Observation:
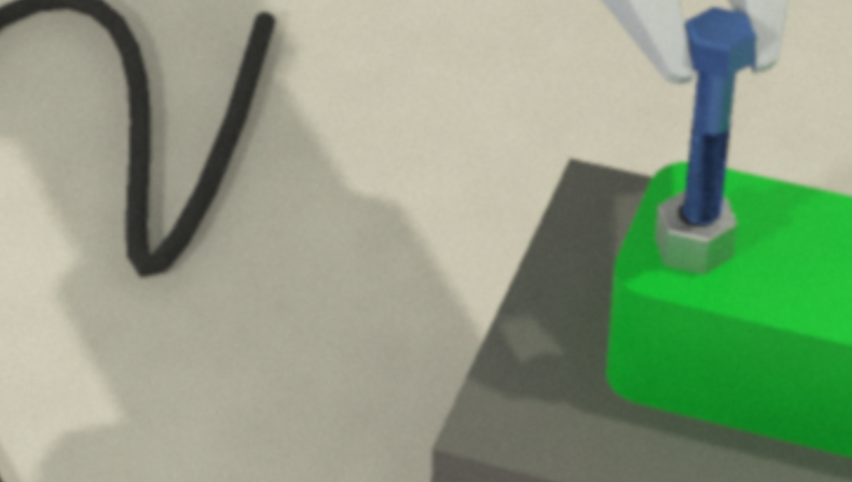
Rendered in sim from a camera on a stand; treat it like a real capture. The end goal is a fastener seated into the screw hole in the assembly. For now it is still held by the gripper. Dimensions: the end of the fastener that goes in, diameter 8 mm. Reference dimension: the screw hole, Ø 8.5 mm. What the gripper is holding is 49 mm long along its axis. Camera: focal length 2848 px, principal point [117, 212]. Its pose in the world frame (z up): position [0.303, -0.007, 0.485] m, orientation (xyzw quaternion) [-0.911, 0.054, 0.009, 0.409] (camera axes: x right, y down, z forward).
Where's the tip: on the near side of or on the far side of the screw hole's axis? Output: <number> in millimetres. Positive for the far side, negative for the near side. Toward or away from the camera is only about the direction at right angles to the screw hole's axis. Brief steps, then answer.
Tip at [702, 212], screw hole at [697, 213]
Gap along the axis ≈ 0.1 mm
Pushed straight in, it lands at [702, 213]
Its miss has a component of 0.8 px to the far side
Scale that way ≈ 3.19 px/mm
Offset = 0.8 / 3.19 = 0.3 mm
Answer: +0.3
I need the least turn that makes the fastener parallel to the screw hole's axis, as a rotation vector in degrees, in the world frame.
[0, 0, 0]
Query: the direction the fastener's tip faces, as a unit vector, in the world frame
[0.00, 0.00, -1.00]
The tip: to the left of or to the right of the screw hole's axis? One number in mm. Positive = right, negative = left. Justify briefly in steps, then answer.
Tip at [702, 212], screw hole at [697, 213]
Gap along the axis ≈ 0.1 mm
Pushed straight in, it lands at [702, 213]
Its miss has a component of 4.4 px right
Scale that way ≈ 4.91 px/mm
Offset = 4.4 / 4.91 = 0.9 mm
Answer: +0.9
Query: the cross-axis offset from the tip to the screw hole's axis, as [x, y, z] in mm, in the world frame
[-0.9, 0.0, 0.0]
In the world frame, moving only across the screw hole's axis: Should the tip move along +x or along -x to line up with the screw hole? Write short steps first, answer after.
Move right ≈ -0.9 mm, along [0.95, -0.30, 0.00]
Move to the far side ≈ -0.2 mm, along [0.30, 0.95, 0.00]
x: -0.9 × 0.95 + -0.2 × 0.3 = -0.9 mm
Answer: -x
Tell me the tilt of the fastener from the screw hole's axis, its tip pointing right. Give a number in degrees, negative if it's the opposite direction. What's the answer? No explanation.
0
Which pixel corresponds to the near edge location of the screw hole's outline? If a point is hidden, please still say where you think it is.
[696, 227]
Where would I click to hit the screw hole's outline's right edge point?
[718, 215]
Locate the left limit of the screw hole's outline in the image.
[677, 211]
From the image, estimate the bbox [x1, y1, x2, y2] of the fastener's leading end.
[683, 200, 720, 224]
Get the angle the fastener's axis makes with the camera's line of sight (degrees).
48 degrees
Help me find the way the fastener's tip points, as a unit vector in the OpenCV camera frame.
[0.06, 0.74, 0.67]
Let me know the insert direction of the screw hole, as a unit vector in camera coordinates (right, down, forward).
[0.06, 0.74, 0.67]
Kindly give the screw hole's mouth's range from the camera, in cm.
60.4 cm
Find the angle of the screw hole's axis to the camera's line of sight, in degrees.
48 degrees
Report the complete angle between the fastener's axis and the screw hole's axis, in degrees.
0 degrees
